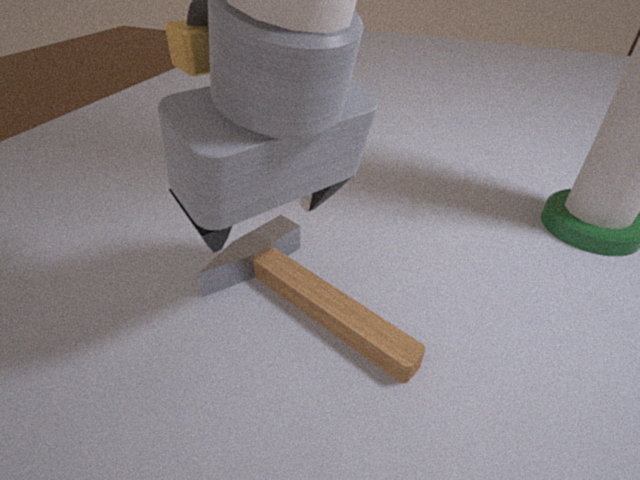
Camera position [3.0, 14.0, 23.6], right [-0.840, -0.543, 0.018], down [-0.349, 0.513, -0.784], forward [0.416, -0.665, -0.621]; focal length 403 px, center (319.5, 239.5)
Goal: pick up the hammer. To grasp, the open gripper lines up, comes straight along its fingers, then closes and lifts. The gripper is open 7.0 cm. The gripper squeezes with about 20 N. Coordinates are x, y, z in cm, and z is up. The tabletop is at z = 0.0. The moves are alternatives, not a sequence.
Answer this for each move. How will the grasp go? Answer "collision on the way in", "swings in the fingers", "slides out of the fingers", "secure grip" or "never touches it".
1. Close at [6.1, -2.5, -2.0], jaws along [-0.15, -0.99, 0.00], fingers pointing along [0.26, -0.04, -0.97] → collision on the way in
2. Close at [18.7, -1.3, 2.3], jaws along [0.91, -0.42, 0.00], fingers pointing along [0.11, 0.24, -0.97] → collision on the way in
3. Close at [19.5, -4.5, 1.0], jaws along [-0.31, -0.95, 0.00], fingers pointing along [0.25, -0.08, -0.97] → secure grip
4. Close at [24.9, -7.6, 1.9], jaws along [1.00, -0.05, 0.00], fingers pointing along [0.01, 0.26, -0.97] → collision on the way in
